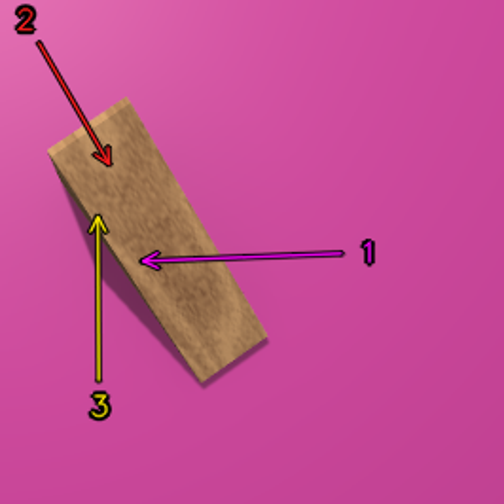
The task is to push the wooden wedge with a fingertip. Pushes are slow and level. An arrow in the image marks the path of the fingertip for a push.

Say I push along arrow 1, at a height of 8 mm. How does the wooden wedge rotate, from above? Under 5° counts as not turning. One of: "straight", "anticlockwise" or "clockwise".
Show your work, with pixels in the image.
The push goes from (341, 253) to (143, 261).
In the image, it goes mostly left.
The center of mass is at (143, 223).
The push's line passes below the center of mass.
Pushing left, below the center of mass, turns it clockwise.
Answer: clockwise
